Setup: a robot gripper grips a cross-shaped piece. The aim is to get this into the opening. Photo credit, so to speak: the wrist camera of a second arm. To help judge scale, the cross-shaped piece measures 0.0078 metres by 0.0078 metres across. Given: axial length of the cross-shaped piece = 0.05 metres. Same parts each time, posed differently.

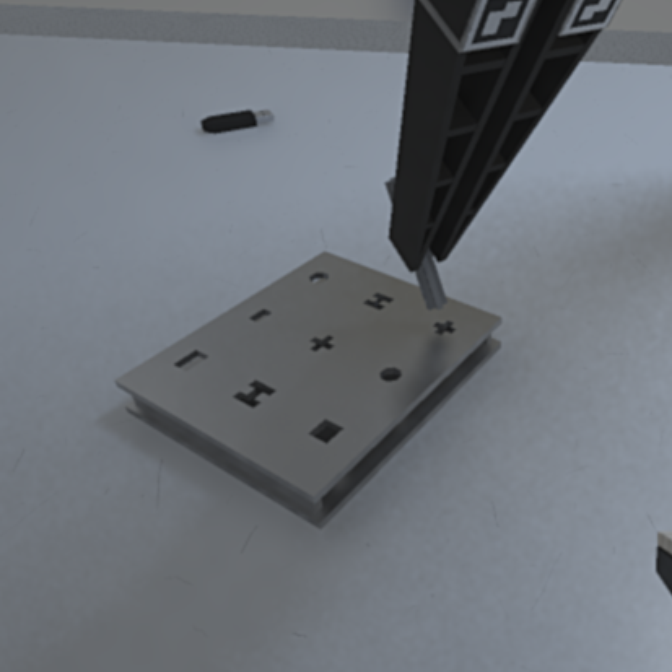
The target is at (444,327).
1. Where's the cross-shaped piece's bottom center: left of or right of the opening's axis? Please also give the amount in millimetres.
left, 2.2 mm

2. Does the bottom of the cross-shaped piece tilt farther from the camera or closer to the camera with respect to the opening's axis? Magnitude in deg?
closer, 11°

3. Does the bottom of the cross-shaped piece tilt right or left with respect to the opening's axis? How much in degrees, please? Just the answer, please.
right, 14°

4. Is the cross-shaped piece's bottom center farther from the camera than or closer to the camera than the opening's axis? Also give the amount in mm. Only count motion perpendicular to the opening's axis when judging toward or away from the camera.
farther, 2.1 mm

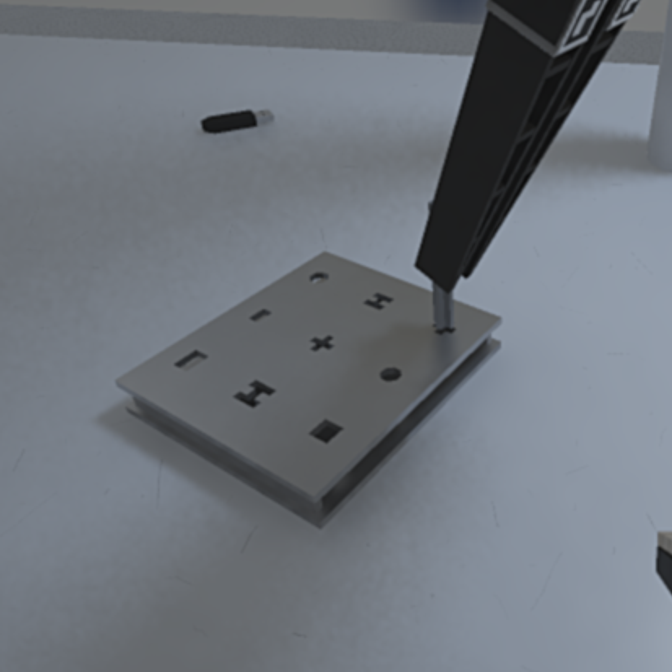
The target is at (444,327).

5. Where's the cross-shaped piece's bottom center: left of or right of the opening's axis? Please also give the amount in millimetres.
0.0 mm

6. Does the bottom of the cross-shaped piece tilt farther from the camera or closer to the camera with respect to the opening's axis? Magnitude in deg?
0°

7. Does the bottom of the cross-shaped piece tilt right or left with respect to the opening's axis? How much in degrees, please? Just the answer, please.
0°

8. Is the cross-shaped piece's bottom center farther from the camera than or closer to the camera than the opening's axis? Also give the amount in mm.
0.0 mm

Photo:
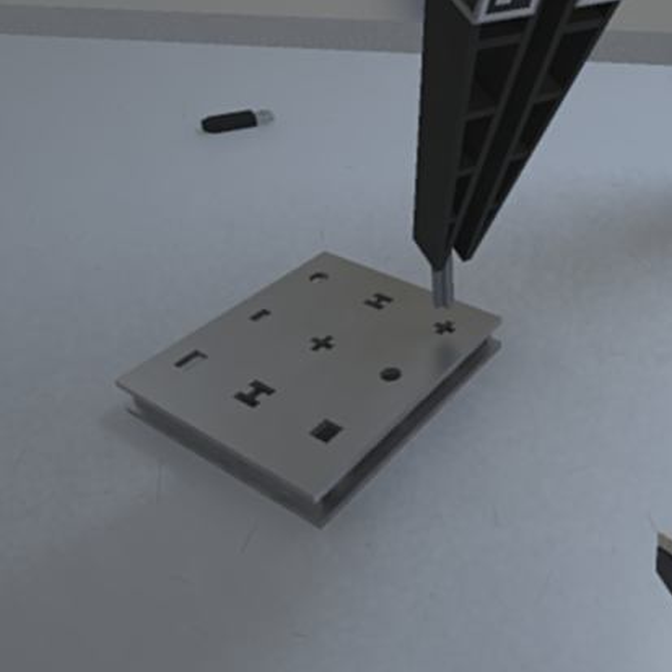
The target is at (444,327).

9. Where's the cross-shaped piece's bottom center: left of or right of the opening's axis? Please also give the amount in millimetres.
right, 0.2 mm

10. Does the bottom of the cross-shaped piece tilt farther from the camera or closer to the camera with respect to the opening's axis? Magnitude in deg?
0°

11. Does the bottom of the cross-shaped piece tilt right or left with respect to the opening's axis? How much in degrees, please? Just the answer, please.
0°

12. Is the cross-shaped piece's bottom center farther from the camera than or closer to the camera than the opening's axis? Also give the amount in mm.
closer, 0.1 mm

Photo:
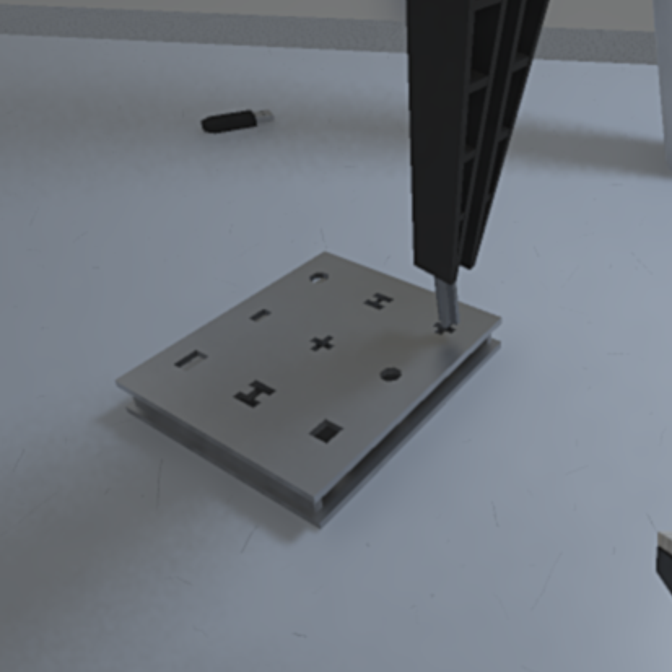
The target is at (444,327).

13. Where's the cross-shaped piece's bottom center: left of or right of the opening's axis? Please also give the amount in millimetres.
right, 2.0 mm

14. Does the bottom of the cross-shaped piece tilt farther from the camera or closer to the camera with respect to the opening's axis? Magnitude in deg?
closer, 2°

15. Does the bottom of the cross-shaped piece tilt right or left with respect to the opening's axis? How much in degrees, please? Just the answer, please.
right, 3°

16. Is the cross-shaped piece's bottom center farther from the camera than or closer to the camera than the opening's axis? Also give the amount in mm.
closer, 5.5 mm

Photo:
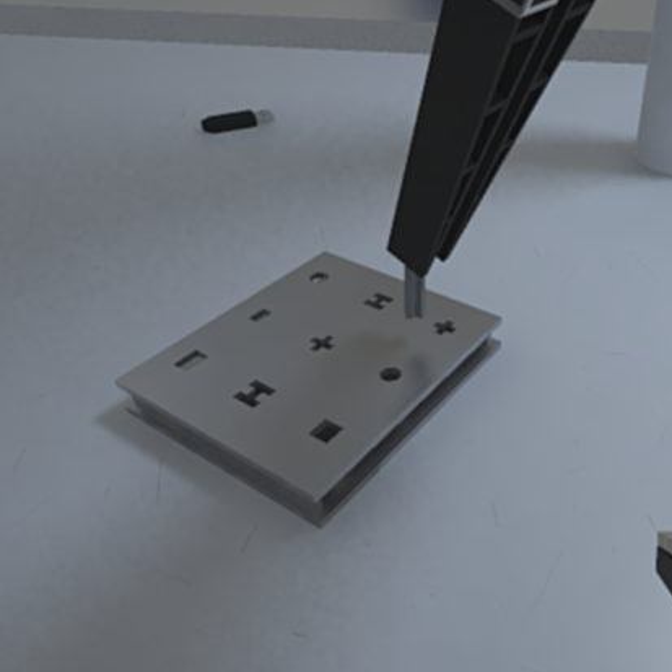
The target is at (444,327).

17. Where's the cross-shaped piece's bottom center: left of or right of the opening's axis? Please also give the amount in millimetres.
left, 10.7 mm

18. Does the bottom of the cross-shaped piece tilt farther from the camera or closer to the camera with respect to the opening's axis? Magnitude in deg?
closer, 5°

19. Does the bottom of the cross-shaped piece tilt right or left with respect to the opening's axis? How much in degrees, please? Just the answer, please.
left, 4°

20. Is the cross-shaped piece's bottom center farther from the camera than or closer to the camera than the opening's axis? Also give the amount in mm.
closer, 6.1 mm

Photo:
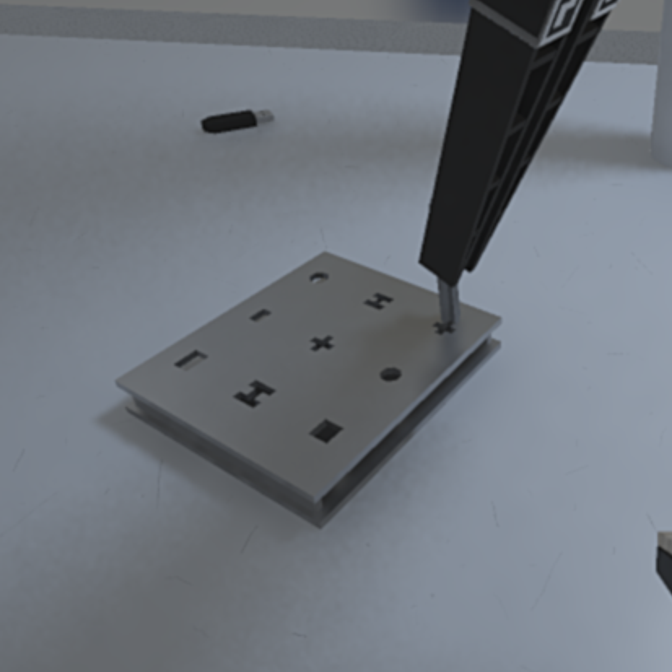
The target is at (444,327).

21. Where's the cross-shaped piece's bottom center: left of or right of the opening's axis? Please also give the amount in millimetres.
right, 2.7 mm

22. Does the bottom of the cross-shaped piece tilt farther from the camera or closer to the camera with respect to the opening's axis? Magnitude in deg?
0°

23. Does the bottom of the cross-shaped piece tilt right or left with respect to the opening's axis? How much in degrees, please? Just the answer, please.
right, 3°

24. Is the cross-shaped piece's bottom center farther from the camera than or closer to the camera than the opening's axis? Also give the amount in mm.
farther, 5.3 mm

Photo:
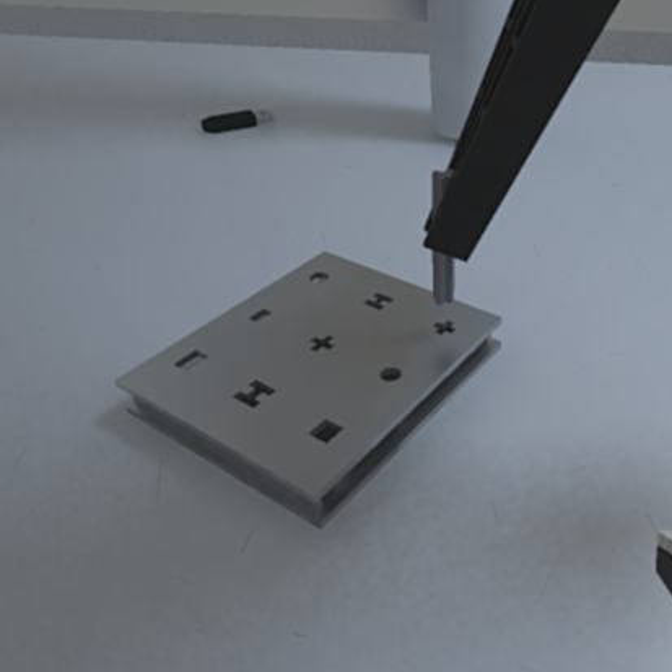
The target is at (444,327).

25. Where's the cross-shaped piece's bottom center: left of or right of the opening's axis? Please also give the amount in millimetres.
0.0 mm

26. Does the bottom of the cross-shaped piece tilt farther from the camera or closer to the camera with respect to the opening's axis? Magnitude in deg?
farther, 2°

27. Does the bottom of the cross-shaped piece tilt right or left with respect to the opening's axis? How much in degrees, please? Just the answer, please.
left, 2°

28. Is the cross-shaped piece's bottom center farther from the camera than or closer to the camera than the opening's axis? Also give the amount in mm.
closer, 1.4 mm

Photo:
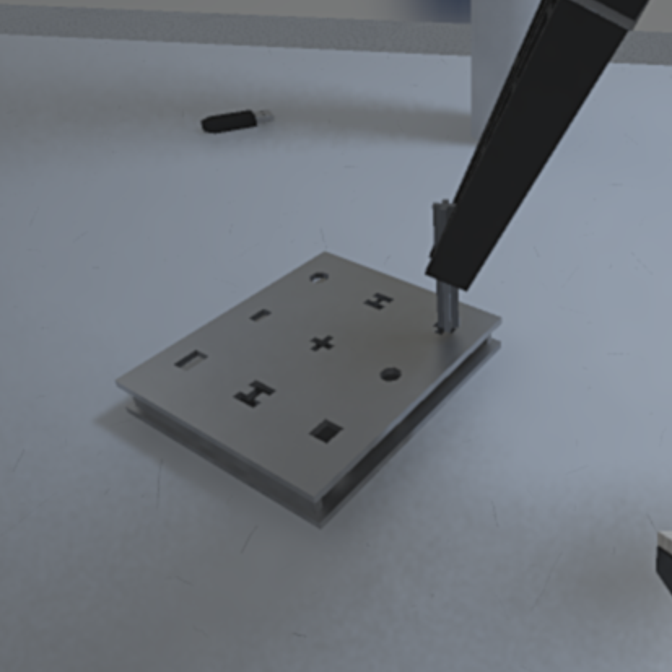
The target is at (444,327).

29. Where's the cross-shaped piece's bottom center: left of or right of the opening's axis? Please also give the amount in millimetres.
right, 1.7 mm

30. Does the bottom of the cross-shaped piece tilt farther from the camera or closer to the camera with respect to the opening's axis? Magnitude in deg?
0°

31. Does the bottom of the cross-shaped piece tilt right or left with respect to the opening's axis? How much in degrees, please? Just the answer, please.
0°

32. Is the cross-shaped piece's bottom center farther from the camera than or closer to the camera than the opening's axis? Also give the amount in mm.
closer, 3.8 mm
